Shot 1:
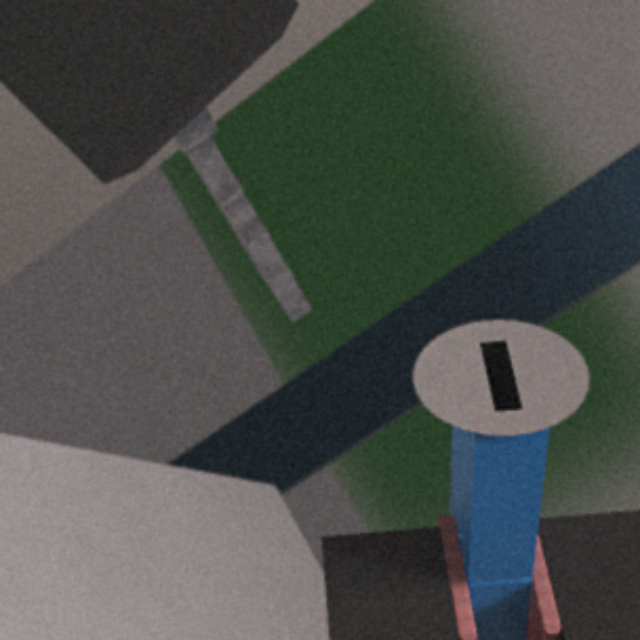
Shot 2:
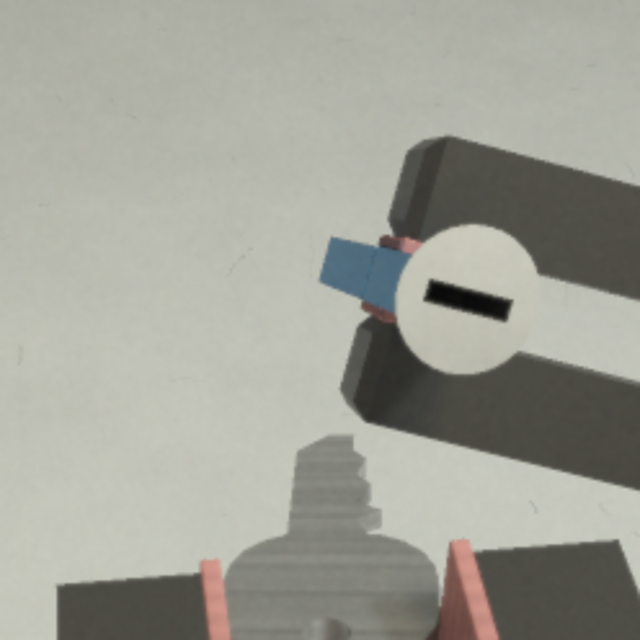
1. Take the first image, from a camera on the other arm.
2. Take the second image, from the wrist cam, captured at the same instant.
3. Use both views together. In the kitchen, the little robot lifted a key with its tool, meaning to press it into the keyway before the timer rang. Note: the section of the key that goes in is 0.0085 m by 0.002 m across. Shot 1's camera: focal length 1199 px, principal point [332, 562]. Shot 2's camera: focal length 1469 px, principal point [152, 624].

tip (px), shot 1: [298, 310]
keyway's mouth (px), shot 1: [500, 375]
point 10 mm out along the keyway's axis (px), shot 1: [507, 275]
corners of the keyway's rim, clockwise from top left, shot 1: [479, 342], [506, 340], [523, 410], [494, 412]
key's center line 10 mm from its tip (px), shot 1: [241, 216]
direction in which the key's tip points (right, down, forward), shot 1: [0.45, 0.64, 0.63]
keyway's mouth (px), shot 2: [468, 300]
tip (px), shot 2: [341, 443]
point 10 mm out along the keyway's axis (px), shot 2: [496, 309]
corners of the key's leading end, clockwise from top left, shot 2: [328, 434], [354, 434], [354, 451], [328, 451]
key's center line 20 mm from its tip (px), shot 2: [333, 558]
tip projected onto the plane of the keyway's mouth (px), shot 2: [338, 440]
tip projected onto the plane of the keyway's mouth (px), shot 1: [299, 326]

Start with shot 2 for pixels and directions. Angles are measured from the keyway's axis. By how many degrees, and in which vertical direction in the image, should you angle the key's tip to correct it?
21° down

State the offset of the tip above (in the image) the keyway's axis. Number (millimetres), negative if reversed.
-13.8

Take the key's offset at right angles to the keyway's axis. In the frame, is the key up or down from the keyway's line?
It's down from the line in the frame.

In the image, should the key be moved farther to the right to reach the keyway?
Yes

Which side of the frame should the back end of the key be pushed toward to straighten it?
Right

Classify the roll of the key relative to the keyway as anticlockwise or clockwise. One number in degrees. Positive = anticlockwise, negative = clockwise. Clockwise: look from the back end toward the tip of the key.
18

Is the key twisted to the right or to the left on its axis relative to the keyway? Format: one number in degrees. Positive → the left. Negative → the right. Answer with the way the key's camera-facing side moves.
18

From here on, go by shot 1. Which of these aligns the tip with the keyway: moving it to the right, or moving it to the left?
right

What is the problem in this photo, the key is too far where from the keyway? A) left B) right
A

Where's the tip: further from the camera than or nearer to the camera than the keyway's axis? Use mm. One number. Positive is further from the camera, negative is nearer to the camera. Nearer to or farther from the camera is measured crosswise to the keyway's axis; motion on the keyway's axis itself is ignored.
7.3

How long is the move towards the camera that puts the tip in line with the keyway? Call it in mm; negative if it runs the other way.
7.3

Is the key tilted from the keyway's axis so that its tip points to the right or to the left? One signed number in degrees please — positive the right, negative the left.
23

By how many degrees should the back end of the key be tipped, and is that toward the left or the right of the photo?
23°, toward the right.
